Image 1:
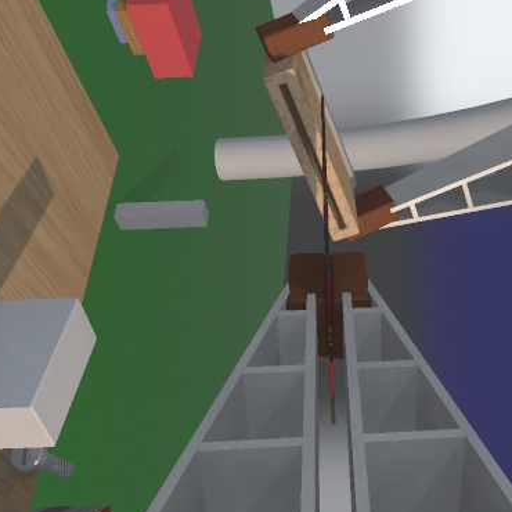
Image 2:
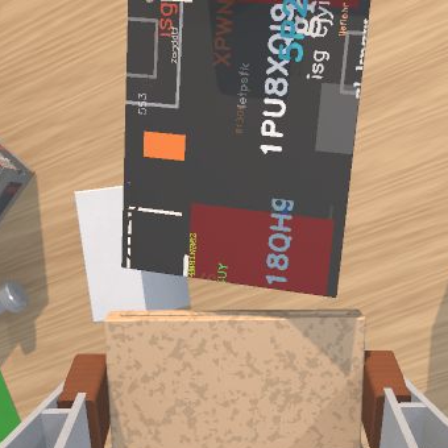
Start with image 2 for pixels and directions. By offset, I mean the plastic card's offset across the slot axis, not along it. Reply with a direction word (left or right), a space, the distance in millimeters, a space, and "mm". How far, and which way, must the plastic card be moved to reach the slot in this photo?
right 2.5 mm
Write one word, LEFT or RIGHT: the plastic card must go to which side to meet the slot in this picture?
RIGHT
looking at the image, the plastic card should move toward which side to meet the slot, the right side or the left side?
the right side
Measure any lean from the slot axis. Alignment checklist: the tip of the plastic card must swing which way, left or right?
right
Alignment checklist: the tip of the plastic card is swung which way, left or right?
left
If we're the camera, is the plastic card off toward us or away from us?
toward us
